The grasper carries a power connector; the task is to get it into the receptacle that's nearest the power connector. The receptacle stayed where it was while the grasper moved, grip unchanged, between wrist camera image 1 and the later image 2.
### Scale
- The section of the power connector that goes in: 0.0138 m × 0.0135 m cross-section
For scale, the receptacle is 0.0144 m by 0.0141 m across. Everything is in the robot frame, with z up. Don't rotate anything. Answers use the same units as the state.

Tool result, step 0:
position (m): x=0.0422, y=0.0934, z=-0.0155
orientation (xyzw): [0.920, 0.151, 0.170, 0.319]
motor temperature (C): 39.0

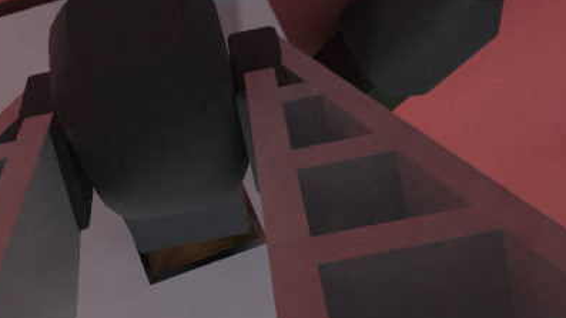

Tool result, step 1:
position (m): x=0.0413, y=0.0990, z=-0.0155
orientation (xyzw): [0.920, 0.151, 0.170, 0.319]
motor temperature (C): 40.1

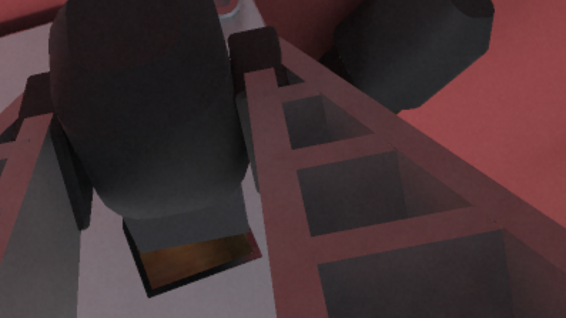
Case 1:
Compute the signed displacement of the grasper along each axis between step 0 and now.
x=-0.0009, y=0.0056, z=0.0000

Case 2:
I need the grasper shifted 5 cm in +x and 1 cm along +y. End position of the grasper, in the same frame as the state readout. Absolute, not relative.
x=0.0913, y=0.1090, z=-0.0155
